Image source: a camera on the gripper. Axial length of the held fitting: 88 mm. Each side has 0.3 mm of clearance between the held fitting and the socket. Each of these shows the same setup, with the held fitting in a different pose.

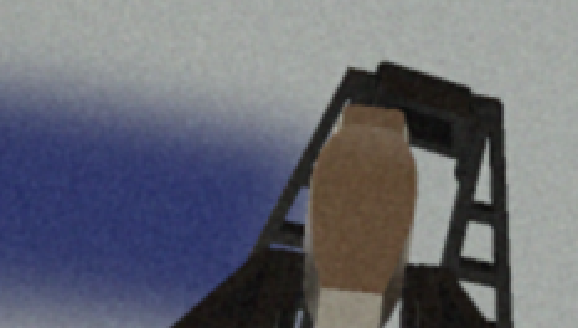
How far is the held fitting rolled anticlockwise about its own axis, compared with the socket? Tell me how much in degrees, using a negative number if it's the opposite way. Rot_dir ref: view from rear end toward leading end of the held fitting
11
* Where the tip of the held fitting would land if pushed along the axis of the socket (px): (373, 113)
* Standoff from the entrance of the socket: 2.7 mm

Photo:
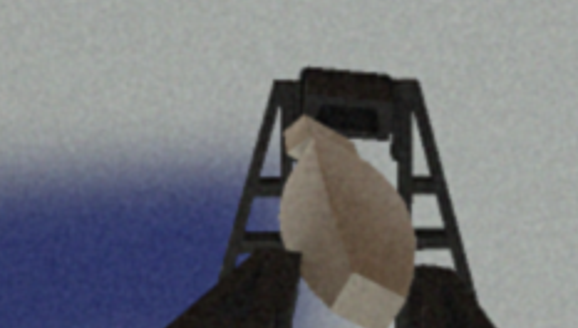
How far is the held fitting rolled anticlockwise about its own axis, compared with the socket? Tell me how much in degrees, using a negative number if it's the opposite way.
-25
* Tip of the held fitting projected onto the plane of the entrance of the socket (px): (320, 105)
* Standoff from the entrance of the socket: 24.3 mm

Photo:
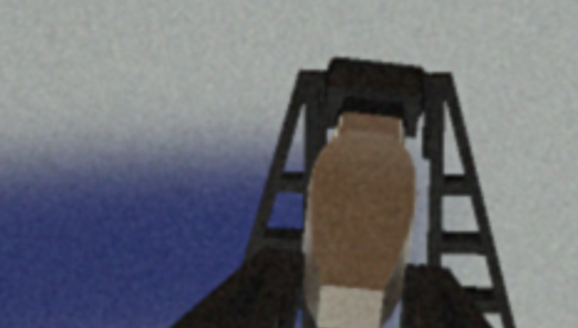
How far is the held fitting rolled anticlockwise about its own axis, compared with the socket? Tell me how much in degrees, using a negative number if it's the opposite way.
0
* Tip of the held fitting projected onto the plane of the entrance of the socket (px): (372, 112)
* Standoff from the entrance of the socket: 9.2 mm

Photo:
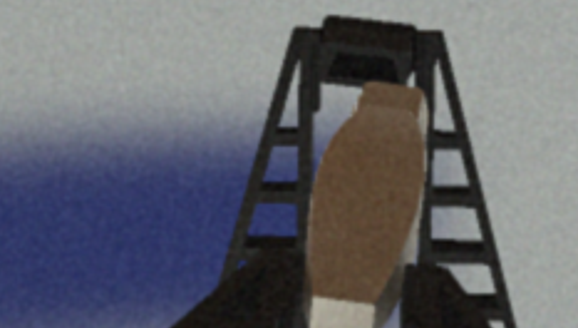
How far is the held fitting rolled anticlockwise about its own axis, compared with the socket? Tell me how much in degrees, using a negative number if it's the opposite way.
0
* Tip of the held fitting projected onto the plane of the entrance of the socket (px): (395, 70)
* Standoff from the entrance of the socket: 19.0 mm

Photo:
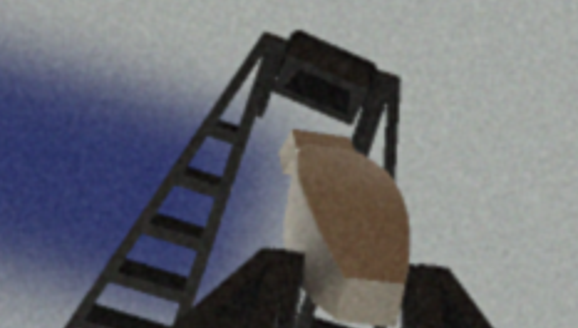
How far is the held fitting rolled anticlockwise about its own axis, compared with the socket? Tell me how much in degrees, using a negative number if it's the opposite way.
14
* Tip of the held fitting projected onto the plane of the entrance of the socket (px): (326, 108)
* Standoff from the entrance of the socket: 26.2 mm

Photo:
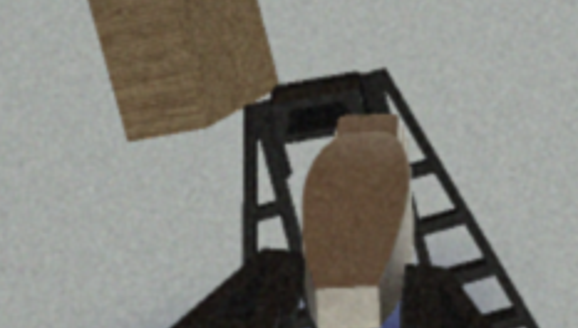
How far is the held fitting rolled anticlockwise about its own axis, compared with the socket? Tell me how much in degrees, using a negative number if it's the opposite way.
-7
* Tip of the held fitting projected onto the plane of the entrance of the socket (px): (367, 106)
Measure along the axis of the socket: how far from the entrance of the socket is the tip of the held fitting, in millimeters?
Hard to tell from nearly end-on: about 16 to 43 mm. A look from the side would help.

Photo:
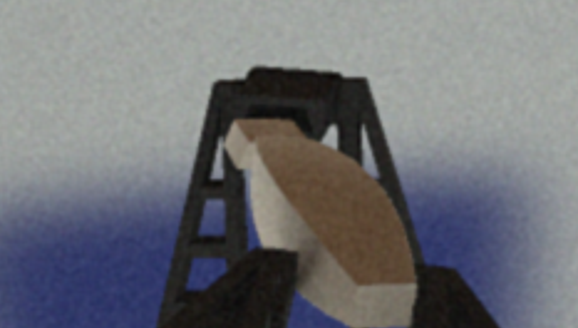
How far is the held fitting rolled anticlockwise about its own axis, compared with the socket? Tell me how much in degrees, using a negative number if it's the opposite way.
-4
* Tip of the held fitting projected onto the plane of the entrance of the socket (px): (278, 106)
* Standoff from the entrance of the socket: 18.4 mm

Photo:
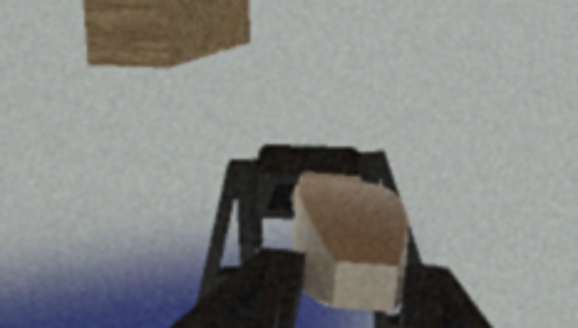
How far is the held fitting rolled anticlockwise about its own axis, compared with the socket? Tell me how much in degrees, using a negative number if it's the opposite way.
-4
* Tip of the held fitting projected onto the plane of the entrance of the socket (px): (329, 182)
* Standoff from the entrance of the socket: 1.5 mm
